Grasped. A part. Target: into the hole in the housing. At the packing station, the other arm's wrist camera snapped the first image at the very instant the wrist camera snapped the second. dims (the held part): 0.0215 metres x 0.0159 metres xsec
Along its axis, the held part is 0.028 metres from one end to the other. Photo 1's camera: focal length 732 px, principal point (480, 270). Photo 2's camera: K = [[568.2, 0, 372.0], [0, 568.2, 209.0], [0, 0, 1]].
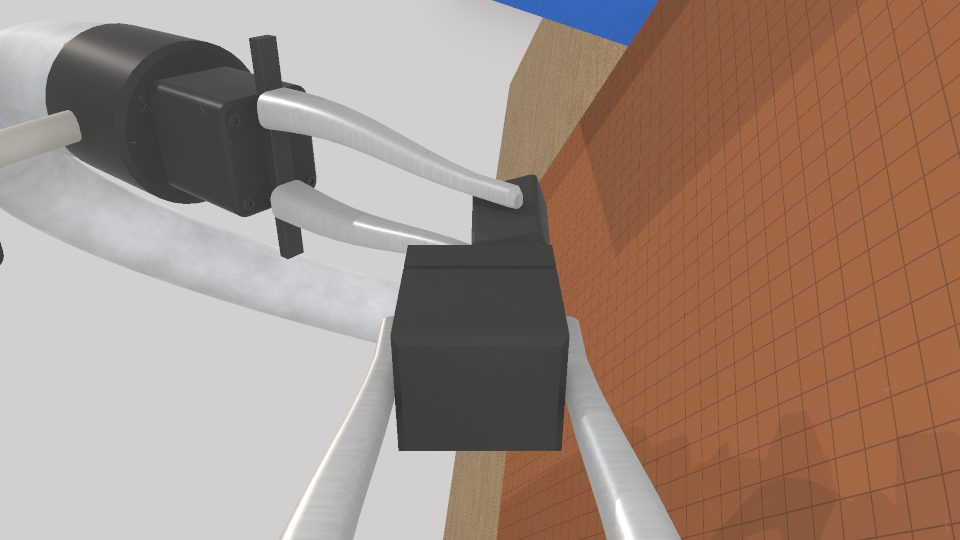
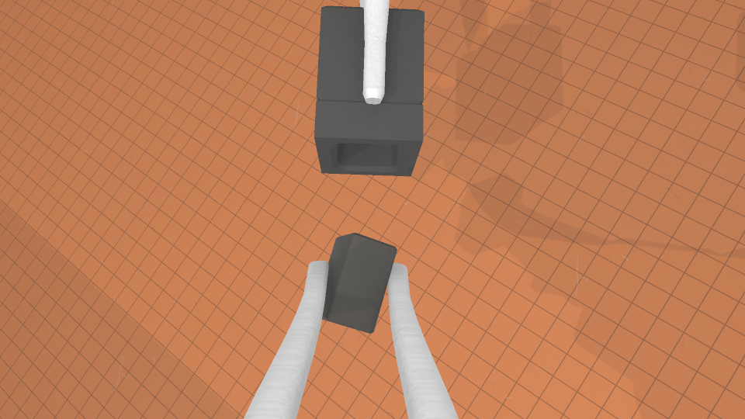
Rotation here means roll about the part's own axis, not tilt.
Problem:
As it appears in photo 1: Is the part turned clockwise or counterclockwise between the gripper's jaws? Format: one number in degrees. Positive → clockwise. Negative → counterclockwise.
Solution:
-18
